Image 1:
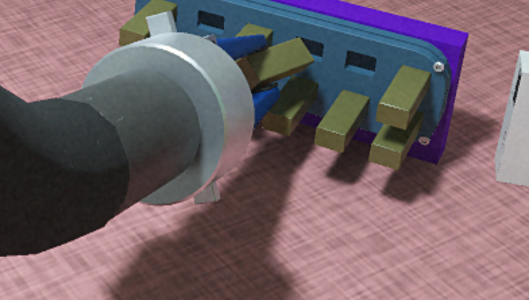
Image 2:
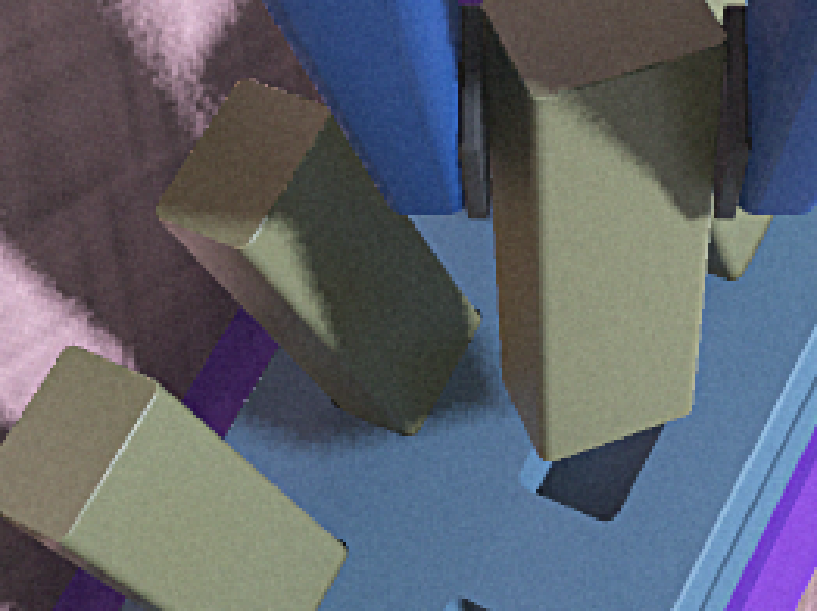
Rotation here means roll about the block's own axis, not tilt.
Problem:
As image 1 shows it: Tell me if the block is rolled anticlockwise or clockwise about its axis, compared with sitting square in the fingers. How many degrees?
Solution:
Anticlockwise, 23°

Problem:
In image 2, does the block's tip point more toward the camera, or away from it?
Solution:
Away

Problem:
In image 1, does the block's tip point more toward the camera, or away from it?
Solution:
Away

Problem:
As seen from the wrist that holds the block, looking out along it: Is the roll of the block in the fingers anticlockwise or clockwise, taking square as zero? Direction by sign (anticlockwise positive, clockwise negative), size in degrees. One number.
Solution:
23
